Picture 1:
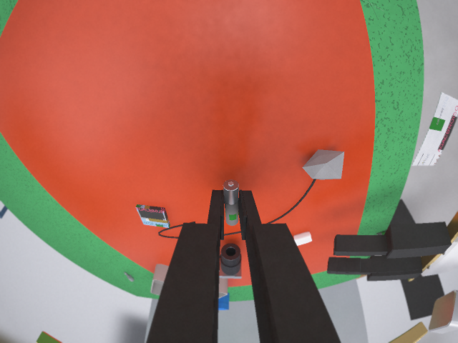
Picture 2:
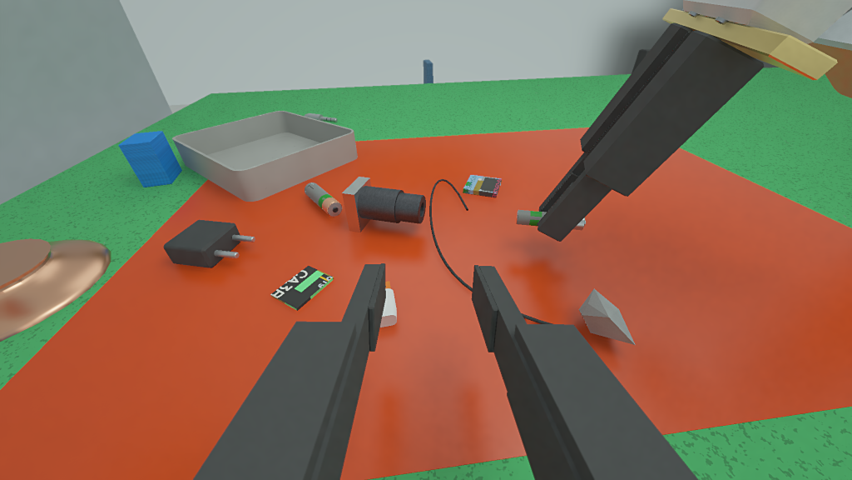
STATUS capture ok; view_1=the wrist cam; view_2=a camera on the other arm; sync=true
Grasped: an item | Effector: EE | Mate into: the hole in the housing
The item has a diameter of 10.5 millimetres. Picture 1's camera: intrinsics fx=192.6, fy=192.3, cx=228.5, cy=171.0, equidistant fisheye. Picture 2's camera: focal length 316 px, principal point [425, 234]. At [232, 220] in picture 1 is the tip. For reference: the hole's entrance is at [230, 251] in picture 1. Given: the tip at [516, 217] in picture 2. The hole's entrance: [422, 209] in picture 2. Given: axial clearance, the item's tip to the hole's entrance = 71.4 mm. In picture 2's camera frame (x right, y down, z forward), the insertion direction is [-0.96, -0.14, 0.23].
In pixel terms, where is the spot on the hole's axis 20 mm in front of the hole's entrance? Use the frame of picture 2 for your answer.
[447, 212]
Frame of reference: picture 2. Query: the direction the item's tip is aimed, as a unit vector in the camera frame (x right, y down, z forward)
[-0.97, -0.10, 0.23]
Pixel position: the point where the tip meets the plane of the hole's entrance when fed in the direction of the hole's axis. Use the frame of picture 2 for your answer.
[421, 204]
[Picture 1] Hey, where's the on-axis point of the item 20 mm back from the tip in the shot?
[231, 206]
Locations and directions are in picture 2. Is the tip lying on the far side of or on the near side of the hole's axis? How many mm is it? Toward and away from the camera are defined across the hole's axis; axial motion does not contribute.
4 mm to the near side
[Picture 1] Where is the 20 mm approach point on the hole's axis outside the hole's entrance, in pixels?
[230, 243]
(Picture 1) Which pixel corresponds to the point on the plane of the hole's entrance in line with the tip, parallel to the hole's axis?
[231, 255]
